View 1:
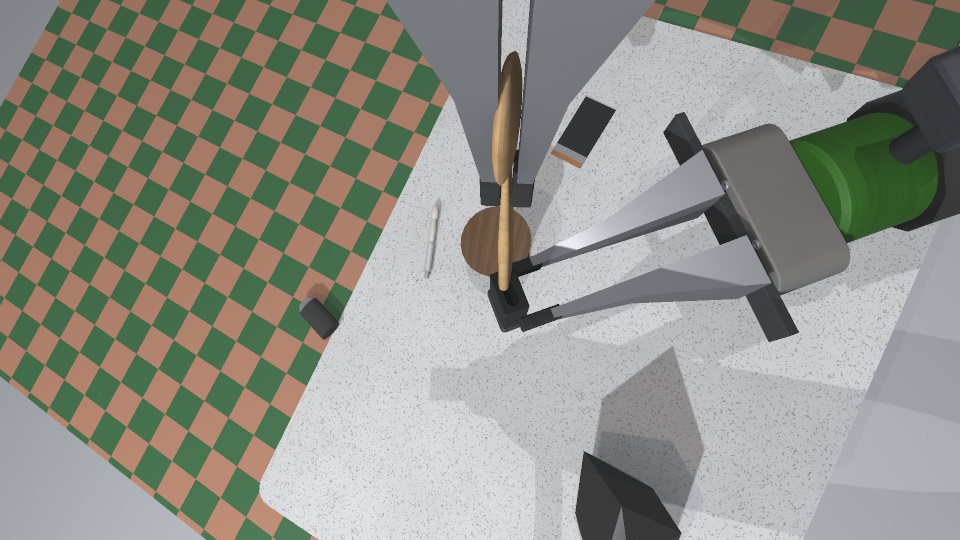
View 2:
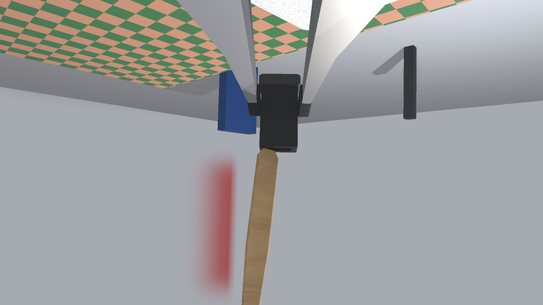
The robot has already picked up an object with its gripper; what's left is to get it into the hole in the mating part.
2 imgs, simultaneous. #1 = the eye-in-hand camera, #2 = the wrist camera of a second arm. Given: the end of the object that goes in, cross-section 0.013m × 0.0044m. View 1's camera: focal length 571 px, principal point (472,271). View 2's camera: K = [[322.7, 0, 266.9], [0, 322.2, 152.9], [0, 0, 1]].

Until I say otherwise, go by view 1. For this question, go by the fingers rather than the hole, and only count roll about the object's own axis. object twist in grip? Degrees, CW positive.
+7.5°
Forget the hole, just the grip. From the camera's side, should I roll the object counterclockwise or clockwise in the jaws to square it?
counterclockwise
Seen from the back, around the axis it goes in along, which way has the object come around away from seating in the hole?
Clockwise
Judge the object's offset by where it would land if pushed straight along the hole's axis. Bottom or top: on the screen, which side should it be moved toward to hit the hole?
bottom
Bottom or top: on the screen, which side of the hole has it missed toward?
top
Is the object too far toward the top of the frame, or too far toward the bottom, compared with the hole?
Too far toward the top
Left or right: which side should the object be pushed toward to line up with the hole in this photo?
right
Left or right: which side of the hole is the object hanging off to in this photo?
left
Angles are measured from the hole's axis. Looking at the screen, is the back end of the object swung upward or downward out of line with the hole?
upward
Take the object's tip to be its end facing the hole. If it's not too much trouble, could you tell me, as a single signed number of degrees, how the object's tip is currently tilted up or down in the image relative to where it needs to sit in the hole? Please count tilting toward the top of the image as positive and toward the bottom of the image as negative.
-4.9°
